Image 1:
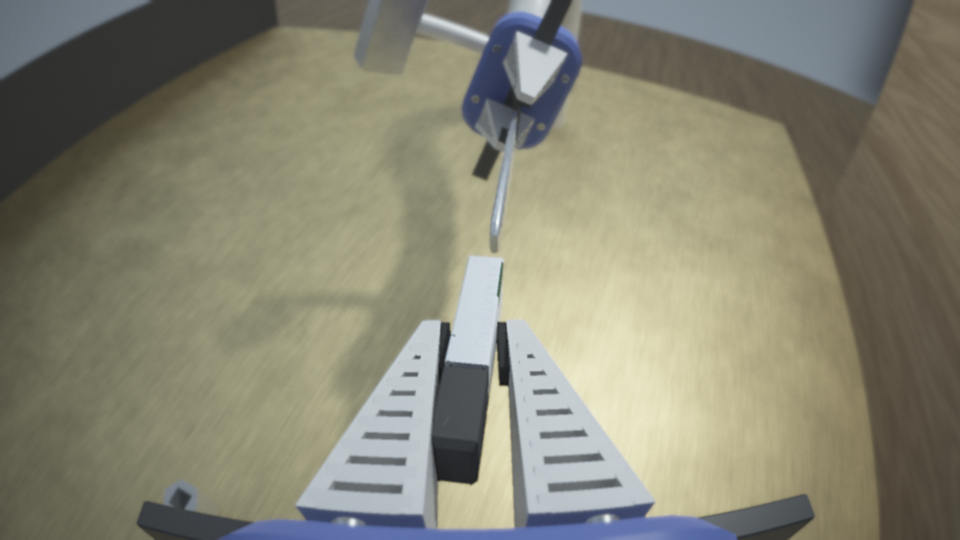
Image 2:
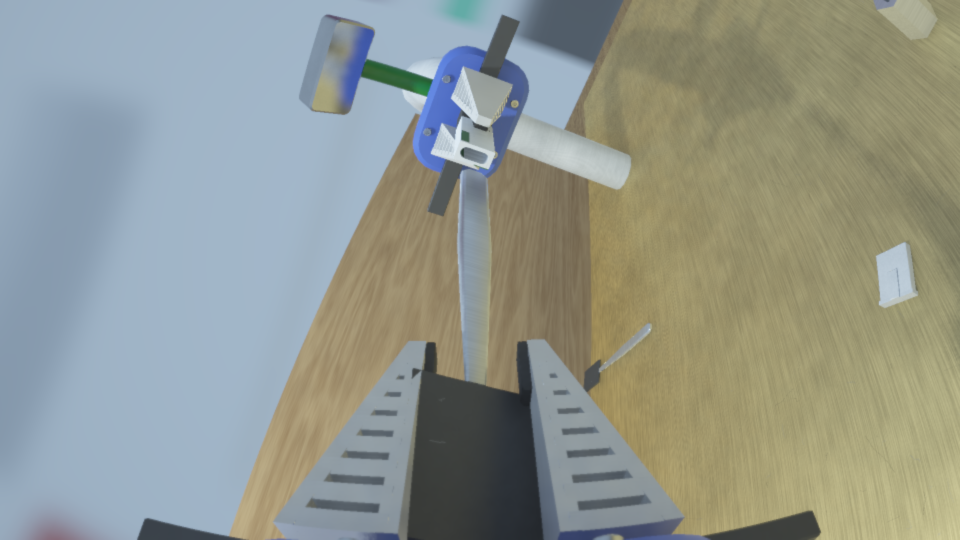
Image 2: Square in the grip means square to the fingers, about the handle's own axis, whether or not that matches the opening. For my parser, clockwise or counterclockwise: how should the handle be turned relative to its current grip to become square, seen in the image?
counterclockwise
